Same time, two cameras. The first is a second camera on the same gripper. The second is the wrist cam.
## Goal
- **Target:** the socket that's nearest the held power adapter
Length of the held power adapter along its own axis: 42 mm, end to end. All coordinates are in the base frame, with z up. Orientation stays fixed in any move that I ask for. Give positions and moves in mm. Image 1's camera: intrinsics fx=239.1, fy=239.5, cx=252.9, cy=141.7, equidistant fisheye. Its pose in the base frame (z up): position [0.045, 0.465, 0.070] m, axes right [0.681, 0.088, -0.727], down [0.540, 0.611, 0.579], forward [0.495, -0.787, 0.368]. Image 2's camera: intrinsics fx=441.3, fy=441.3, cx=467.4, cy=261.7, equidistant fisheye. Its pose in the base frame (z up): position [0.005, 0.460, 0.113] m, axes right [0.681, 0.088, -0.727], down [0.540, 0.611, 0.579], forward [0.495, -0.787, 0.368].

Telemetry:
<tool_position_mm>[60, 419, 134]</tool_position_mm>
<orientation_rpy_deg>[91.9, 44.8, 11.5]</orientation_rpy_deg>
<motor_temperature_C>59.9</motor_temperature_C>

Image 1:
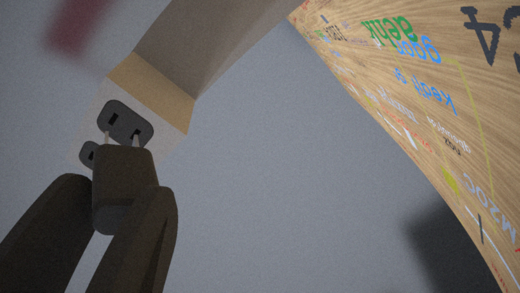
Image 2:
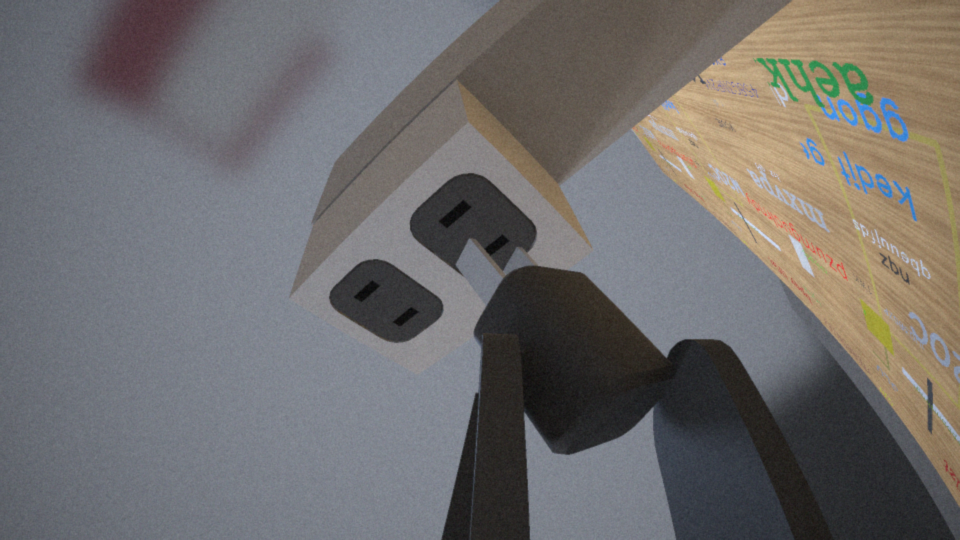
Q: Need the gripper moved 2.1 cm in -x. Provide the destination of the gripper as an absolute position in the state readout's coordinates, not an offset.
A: [39, 419, 134]
